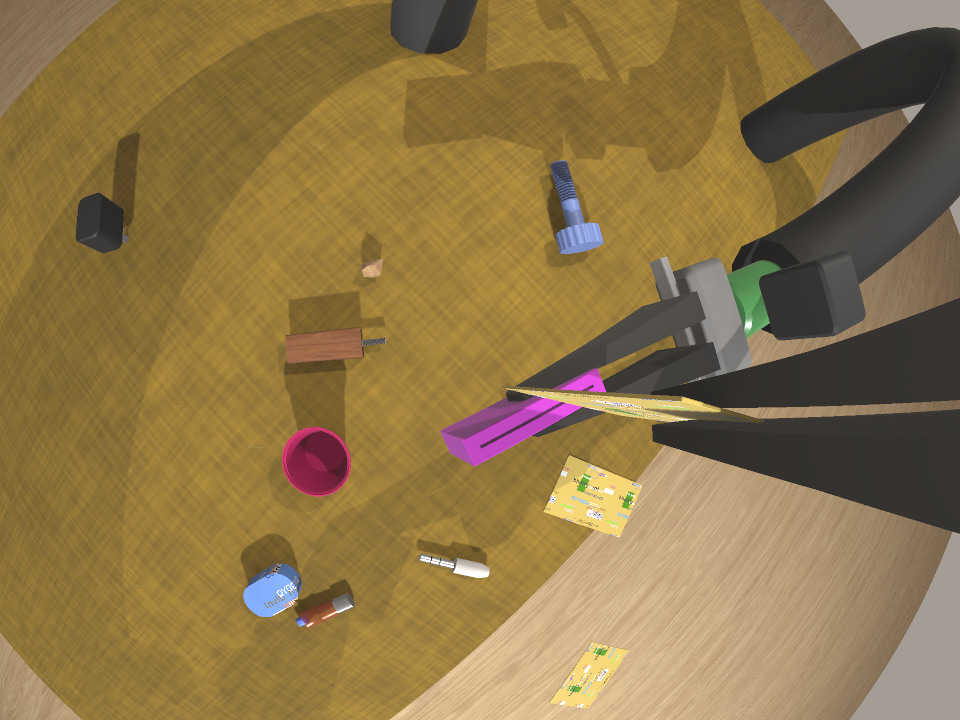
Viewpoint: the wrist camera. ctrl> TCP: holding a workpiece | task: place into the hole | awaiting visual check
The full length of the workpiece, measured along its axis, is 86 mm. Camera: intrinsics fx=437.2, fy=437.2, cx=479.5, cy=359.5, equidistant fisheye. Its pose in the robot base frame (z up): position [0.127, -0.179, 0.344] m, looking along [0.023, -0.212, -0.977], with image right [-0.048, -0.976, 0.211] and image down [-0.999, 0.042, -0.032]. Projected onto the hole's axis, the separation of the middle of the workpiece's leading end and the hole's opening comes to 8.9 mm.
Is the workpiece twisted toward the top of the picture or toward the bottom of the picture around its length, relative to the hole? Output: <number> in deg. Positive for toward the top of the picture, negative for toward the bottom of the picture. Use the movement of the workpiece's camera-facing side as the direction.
+37
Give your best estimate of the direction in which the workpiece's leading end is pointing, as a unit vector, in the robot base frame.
[0.01, 0.12, -0.99]
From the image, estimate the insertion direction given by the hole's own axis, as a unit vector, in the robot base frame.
[-0.03, 0.11, -0.99]
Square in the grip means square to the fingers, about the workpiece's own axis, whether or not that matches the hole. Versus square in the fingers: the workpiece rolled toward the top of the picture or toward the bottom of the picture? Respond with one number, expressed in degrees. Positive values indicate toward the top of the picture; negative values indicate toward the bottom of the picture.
+15
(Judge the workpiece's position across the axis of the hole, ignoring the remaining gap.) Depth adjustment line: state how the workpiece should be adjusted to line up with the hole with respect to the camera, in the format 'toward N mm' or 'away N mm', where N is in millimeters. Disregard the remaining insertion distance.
toward 6 mm
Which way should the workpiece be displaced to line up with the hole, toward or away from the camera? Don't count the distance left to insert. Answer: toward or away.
toward
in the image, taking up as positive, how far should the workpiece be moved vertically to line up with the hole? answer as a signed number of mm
-6 mm
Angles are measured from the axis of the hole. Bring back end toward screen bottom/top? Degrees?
Toward screen top, 2°
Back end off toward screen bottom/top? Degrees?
Toward screen bottom, 2°
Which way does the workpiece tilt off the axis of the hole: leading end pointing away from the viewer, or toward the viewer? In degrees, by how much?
Toward, 1°
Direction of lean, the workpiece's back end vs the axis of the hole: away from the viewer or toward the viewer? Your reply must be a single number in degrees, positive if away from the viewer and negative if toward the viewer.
+1
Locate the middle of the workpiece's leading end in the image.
(567, 402)
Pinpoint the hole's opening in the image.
(540, 415)
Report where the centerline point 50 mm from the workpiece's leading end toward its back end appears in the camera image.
(656, 411)
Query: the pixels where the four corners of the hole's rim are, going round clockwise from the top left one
(482, 444), (591, 385), (592, 388), (483, 447)
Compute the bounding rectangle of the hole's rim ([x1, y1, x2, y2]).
[482, 385, 592, 447]
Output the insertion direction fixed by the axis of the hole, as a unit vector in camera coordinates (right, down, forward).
[-0.31, 0.07, 0.95]
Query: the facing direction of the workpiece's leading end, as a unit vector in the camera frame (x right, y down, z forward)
[-0.33, 0.03, 0.94]
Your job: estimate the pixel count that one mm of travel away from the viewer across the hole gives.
2.3
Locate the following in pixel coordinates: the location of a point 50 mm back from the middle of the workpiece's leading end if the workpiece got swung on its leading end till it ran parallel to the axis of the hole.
(653, 405)
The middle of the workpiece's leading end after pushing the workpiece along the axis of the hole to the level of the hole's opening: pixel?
(556, 401)
